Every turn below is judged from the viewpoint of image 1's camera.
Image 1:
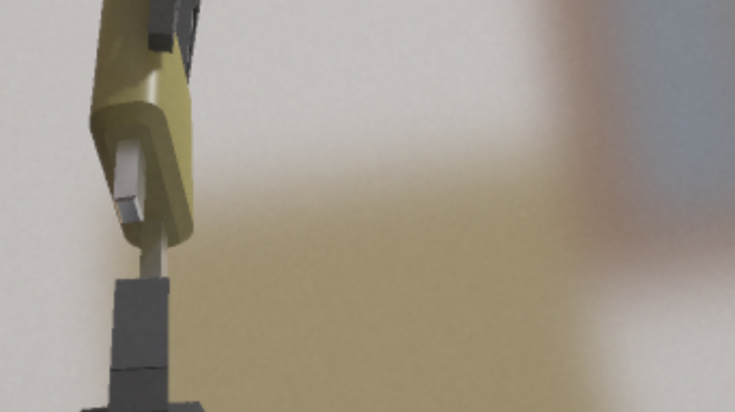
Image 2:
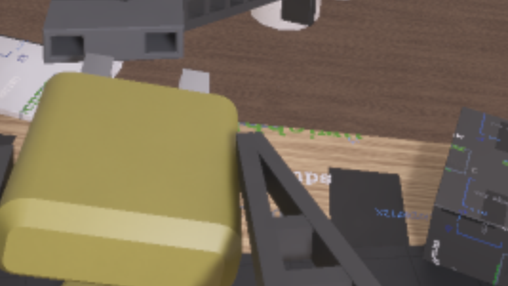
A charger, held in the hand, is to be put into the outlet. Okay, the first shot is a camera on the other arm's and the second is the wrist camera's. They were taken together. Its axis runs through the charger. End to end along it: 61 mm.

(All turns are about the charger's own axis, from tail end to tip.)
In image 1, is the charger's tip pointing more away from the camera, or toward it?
toward
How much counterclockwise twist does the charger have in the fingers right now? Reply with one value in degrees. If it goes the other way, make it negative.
+11
